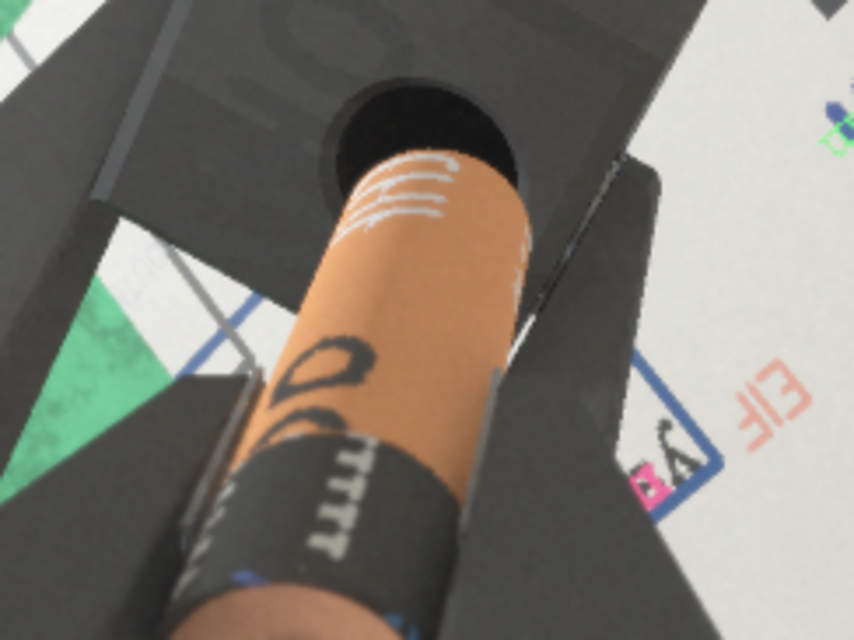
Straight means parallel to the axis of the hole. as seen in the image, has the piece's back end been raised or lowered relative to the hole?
it's been lowered.
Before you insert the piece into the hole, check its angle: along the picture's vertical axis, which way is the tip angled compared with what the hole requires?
Up
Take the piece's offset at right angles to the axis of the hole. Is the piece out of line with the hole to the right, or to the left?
right
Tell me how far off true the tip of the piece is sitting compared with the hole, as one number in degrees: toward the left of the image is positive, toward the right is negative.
9.5°
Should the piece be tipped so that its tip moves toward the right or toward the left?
Its tip should move toward the right.
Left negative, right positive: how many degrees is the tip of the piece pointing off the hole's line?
-9.5°
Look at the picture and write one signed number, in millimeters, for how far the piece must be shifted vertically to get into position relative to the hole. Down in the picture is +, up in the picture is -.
+1.5 mm
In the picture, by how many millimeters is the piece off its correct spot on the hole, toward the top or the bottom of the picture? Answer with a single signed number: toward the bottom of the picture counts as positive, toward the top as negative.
-1.5 mm
